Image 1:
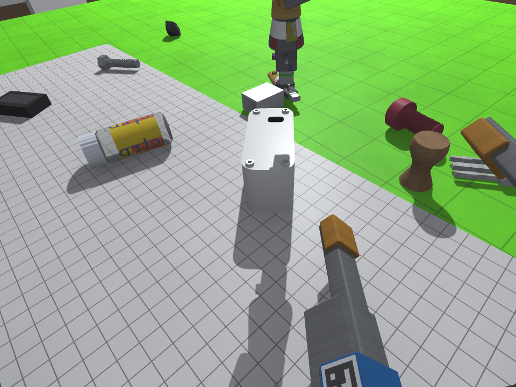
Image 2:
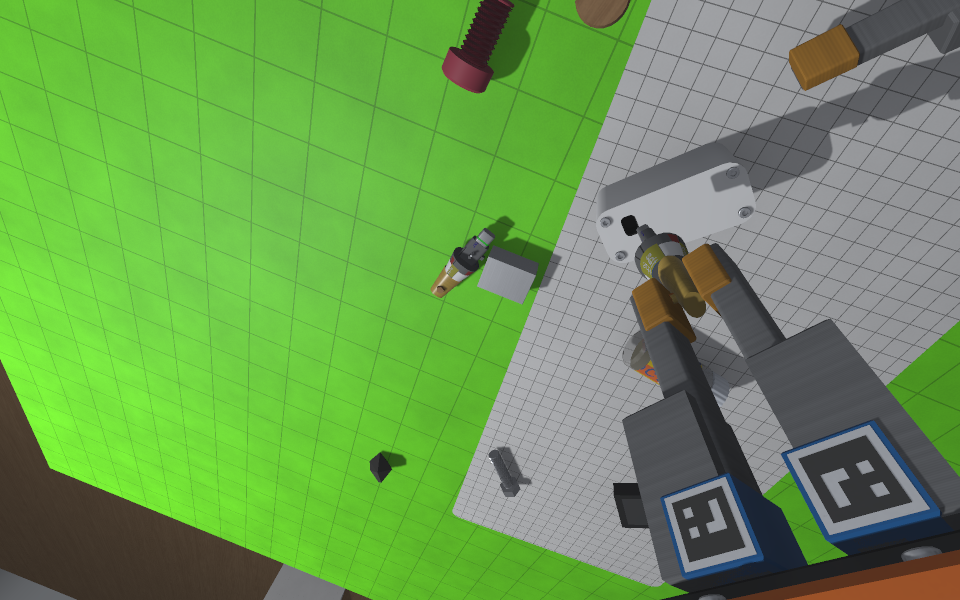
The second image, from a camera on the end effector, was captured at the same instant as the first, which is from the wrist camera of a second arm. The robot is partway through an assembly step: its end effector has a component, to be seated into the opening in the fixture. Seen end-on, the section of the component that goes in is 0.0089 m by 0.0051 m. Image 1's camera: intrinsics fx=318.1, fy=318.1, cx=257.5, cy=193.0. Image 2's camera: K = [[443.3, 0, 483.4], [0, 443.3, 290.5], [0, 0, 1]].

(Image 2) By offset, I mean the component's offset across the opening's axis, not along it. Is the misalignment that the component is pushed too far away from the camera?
No

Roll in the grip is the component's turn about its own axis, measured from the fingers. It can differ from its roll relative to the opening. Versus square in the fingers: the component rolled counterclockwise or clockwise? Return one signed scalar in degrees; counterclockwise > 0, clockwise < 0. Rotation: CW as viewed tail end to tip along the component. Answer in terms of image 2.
-16

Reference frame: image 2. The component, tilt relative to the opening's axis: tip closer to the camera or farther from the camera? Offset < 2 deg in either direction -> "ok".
ok

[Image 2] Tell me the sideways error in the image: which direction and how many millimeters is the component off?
Right, 5.7 mm

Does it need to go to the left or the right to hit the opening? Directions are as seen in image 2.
left
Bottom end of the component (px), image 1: (286, 82)
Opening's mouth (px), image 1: (275, 119)
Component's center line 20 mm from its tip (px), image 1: (286, 51)
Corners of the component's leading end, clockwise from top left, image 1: (279, 80), (293, 79), (293, 84), (279, 84)
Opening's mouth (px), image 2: (630, 225)
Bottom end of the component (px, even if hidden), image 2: (644, 233)
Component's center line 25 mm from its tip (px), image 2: (661, 257)
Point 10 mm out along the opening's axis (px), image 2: (631, 234)
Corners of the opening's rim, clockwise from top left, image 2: (620, 219), (633, 214), (639, 231), (627, 236)
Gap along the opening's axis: 30.3 mm
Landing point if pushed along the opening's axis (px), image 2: (639, 207)
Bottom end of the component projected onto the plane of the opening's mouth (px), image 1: (286, 124)

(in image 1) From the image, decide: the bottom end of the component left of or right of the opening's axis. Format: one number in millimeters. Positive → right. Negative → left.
7.1

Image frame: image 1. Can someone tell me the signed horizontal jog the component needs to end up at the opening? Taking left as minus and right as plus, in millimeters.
-7.1 mm
